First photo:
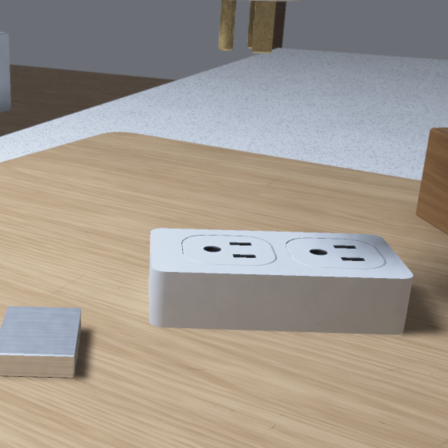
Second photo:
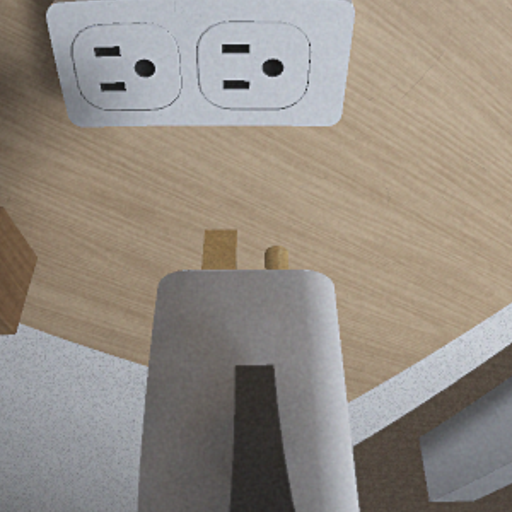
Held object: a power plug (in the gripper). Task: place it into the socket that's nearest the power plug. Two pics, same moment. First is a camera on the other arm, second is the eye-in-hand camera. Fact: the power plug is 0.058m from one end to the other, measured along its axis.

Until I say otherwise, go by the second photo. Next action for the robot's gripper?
It's lined up and straight, so push it straight in.

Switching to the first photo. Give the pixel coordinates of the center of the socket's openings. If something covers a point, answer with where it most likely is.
[228, 249]

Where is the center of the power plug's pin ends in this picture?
[243, 50]

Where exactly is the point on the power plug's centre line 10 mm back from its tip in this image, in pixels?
[245, 18]

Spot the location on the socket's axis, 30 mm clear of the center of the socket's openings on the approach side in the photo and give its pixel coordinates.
[234, 169]

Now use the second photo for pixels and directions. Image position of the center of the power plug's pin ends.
[247, 251]

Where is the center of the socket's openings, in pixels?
[253, 67]

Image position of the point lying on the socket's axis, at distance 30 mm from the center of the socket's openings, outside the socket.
[250, 128]

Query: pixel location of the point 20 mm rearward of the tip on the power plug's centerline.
[247, 335]

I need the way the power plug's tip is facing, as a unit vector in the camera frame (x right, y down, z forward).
[-0.08, -0.73, 0.68]

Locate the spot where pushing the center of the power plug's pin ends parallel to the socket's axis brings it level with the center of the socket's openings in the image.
[253, 68]

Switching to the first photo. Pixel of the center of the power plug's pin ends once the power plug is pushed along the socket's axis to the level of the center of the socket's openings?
[227, 249]
